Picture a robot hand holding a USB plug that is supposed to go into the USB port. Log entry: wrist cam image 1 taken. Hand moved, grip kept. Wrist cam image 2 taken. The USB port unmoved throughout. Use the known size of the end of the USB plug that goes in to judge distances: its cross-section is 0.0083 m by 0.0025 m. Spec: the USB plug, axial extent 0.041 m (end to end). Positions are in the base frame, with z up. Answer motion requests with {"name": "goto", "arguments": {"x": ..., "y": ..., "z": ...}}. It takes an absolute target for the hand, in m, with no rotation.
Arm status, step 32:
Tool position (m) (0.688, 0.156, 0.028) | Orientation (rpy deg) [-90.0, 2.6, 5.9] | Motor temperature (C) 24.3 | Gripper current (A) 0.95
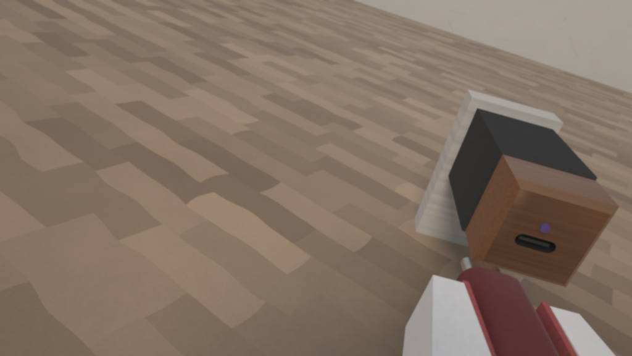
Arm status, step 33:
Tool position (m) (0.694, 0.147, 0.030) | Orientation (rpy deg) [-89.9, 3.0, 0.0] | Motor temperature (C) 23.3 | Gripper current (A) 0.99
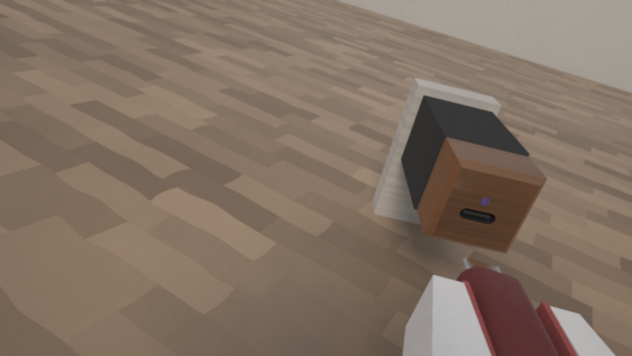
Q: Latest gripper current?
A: 0.99 A

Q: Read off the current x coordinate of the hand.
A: 0.694

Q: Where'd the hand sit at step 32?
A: (0.688, 0.156, 0.028)
